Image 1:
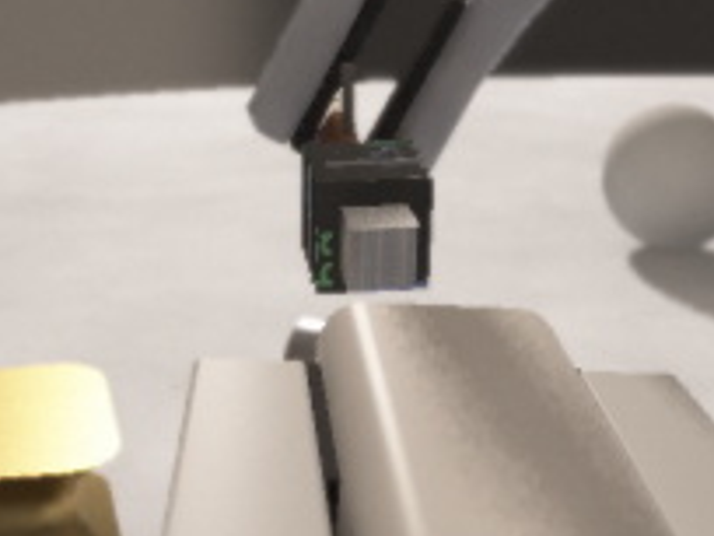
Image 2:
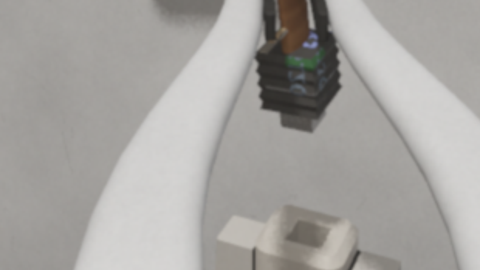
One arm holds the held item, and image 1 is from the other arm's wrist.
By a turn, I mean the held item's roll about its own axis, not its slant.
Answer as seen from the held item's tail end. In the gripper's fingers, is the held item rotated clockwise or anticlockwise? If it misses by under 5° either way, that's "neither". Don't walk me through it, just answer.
Clockwise
